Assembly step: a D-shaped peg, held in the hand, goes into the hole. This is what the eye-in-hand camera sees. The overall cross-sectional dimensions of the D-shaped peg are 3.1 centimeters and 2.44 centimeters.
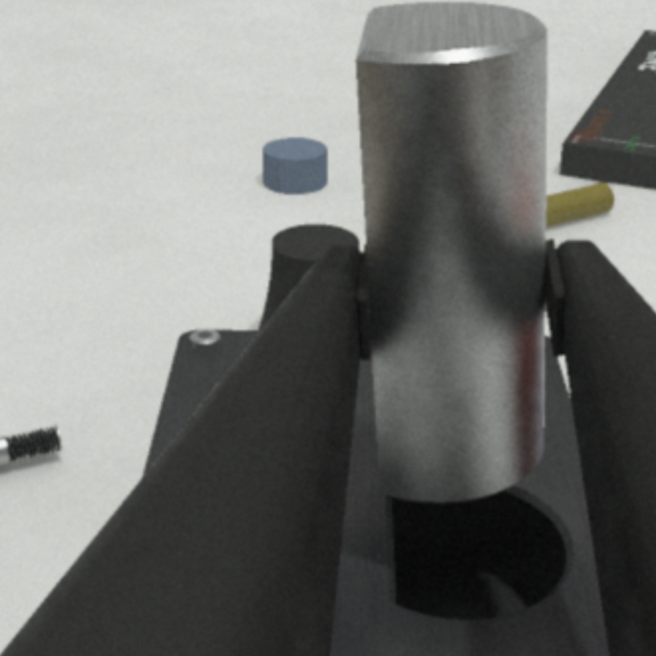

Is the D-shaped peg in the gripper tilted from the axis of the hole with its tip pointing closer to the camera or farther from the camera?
Closer
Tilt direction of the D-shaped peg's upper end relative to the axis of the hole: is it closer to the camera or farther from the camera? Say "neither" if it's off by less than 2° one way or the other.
neither
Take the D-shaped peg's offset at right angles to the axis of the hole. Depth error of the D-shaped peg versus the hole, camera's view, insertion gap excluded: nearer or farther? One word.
farther
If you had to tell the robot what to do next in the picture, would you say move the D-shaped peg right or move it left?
I'd say move it right.
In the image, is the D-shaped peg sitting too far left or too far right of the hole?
Left
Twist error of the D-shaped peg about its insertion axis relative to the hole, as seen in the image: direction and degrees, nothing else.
clockwise 3.9°
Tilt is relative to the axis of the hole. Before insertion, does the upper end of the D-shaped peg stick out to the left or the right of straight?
left
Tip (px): [442, 448]
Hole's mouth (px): [458, 540]
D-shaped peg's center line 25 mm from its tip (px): [437, 301]
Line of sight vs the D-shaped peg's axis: 57.6°
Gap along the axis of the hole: 12.1 mm
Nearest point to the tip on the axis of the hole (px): [462, 474]
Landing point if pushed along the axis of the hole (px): [438, 512]
